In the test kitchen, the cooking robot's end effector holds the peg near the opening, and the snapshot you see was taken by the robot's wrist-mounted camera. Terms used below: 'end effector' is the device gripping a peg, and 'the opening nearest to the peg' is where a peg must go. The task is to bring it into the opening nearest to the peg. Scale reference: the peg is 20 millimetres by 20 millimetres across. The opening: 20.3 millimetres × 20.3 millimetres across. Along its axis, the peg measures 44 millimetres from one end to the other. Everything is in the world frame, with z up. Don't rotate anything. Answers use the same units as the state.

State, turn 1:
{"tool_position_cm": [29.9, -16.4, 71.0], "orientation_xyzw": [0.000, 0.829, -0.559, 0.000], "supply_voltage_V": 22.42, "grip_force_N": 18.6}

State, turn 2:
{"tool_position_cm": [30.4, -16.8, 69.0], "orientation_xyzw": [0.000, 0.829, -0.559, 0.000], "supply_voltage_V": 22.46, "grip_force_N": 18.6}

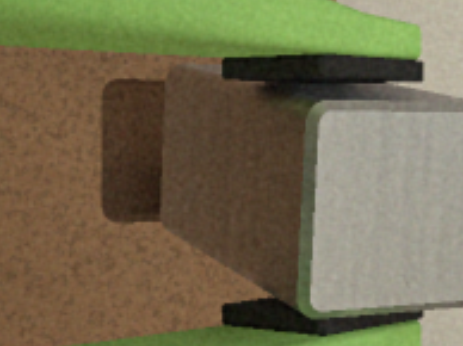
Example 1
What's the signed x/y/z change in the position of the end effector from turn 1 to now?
[0.5, -0.4, -2.0]
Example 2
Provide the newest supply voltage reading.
22.46 V
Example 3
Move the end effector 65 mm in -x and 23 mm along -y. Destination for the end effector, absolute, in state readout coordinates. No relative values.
[23.9, -19.1, 69.0]
